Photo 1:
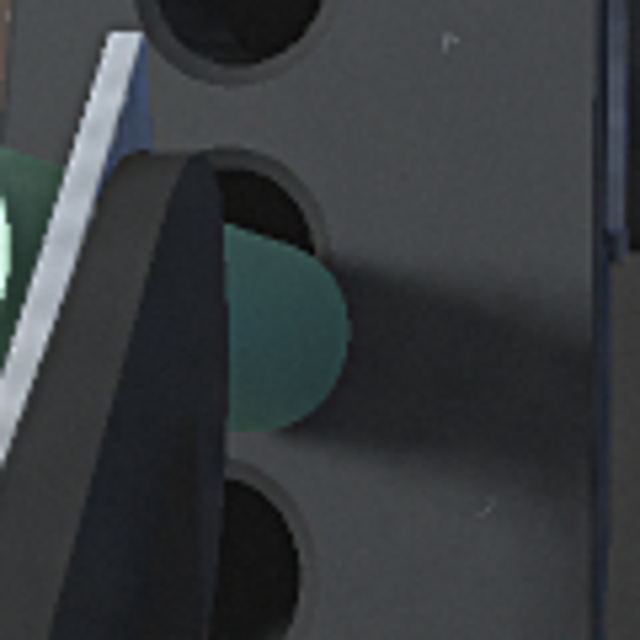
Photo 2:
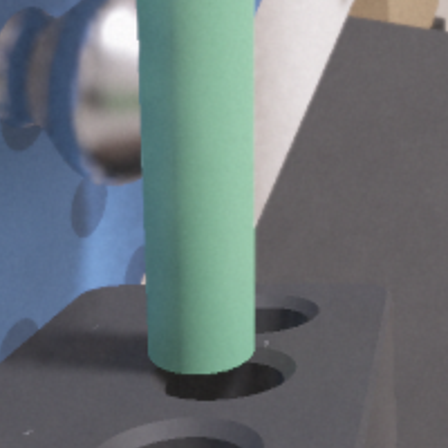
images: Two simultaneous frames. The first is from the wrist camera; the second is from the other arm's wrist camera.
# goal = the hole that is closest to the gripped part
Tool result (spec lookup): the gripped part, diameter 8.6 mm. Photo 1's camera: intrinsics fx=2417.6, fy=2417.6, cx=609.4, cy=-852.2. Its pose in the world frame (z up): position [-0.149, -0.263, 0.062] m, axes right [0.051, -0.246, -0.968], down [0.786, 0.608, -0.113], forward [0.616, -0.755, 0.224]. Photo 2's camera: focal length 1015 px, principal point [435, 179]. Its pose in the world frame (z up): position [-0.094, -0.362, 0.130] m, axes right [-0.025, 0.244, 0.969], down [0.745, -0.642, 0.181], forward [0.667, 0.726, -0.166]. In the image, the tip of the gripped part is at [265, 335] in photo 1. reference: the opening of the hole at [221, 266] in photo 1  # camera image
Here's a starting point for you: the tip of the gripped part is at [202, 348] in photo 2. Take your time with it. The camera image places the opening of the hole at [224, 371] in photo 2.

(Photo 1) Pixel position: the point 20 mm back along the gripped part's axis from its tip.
[170, 319]
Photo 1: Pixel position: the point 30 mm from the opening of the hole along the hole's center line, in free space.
[102, 316]
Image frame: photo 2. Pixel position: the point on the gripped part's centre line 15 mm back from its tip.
[199, 177]
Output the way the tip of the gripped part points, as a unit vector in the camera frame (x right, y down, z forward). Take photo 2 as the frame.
[-0.06, 0.95, 0.31]
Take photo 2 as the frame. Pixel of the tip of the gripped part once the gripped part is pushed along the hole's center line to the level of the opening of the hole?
[202, 357]
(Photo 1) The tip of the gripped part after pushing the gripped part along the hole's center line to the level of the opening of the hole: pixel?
[267, 334]
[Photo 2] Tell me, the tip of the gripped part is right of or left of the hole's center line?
left
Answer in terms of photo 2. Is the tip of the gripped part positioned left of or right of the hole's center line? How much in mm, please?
1.7 mm left
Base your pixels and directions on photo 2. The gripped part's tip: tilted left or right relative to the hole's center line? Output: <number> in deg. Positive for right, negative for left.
-2.3
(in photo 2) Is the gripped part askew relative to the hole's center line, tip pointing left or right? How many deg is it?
2.3 degrees left
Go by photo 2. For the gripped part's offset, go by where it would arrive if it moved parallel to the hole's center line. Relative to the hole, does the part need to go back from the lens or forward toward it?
Forward toward the lens, 3.7 mm.
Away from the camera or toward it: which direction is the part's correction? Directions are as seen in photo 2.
Toward the camera.
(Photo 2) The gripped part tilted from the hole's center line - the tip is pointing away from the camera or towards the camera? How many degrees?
7.4 degrees away
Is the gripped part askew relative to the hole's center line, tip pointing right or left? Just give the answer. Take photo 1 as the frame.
right
